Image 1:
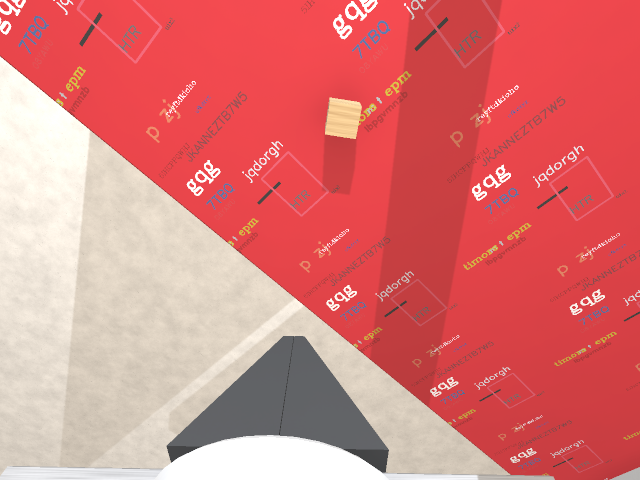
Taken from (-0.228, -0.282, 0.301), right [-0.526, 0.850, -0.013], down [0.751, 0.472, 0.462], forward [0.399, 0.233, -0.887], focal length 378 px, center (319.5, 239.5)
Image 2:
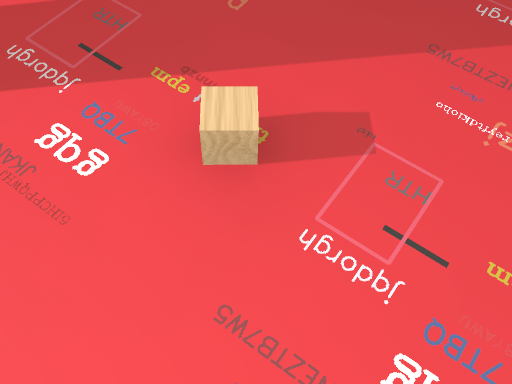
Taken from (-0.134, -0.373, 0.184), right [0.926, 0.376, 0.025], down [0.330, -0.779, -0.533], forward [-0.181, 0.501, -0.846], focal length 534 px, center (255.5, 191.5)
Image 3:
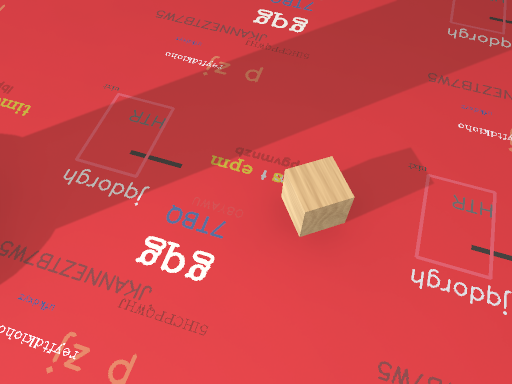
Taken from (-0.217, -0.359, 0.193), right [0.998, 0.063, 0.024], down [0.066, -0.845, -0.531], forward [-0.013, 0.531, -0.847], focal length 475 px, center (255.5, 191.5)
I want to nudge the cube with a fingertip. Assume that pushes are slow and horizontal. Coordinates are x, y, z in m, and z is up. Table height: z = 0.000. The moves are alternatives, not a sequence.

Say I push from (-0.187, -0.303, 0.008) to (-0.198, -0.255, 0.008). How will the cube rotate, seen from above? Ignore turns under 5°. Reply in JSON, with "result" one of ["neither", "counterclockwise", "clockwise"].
{"result": "clockwise"}

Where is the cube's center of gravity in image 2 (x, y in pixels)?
(229, 126)

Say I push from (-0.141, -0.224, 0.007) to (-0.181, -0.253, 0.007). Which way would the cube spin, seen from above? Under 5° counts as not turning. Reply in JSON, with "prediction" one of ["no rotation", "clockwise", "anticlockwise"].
{"prediction": "clockwise"}
